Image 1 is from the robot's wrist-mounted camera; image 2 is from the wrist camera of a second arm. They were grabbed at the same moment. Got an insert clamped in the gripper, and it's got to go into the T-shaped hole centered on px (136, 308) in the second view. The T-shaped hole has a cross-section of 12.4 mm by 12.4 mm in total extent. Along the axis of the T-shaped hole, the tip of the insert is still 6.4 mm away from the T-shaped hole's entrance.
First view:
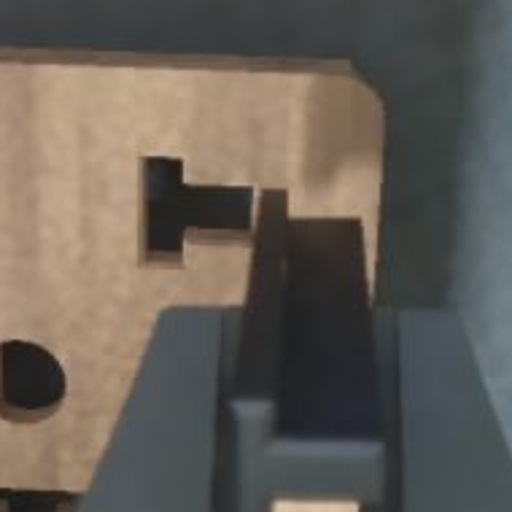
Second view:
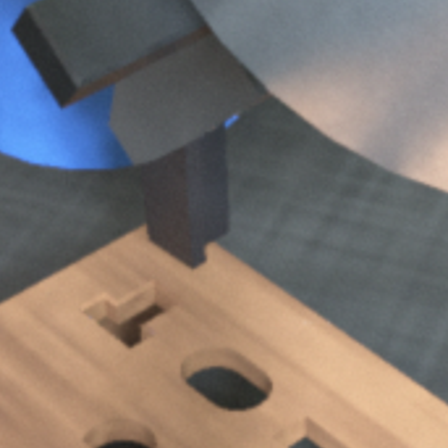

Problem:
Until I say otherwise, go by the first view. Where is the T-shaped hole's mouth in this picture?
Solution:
(197, 213)
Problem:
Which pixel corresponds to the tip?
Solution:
(310, 236)
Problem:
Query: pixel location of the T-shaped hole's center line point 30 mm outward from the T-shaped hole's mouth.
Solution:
(170, 308)
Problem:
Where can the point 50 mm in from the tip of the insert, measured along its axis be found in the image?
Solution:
(307, 444)
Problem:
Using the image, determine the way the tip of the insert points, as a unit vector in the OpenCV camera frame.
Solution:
[0.05, -0.41, 0.91]
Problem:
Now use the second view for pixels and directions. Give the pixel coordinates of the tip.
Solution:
(195, 243)
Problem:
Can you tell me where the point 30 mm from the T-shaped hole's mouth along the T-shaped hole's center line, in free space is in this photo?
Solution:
(120, 154)
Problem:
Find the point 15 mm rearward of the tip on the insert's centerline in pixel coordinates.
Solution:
(190, 167)
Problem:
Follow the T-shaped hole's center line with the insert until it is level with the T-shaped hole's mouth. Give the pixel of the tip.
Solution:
(197, 274)
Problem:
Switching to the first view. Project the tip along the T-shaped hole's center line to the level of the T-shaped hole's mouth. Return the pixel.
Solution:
(311, 218)
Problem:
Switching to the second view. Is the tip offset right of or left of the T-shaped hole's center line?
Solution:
right
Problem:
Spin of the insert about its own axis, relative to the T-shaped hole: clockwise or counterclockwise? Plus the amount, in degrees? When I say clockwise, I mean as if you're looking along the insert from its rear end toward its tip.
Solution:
counterclockwise, 1.7 deg
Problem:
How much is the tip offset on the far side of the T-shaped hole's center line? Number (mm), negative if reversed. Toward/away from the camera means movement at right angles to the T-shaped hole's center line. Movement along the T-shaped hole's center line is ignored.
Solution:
7.6
